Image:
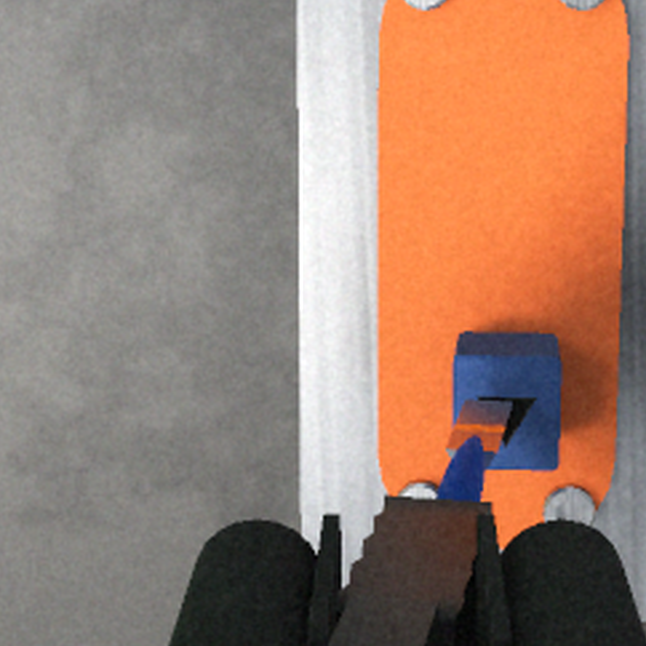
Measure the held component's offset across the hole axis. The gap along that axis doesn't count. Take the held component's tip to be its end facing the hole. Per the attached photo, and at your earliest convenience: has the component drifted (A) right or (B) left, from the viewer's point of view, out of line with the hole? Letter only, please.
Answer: B
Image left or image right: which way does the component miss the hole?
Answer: Image left
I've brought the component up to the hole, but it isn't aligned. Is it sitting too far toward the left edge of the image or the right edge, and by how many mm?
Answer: The left edge, 2 mm
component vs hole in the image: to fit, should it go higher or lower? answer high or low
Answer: low
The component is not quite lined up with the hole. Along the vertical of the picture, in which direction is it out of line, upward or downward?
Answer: Upward
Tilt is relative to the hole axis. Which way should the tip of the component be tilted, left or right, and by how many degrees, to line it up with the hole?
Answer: Left, 5.6 degrees
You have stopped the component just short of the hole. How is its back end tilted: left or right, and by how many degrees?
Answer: Left, 5.6°
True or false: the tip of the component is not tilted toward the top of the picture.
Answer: False
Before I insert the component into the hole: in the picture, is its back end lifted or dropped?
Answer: Dropped
